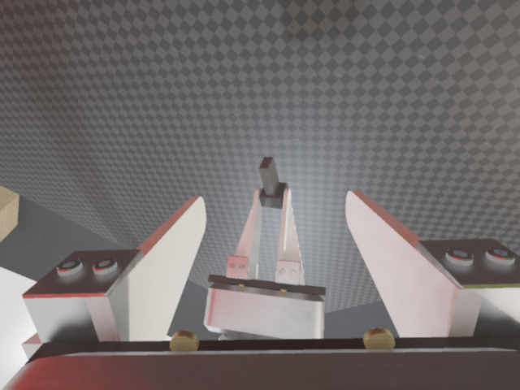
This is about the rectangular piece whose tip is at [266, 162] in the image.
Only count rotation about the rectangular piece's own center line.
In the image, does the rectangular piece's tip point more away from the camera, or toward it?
toward

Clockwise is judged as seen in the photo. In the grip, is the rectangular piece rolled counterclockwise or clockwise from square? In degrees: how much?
clockwise, 7.8 degrees
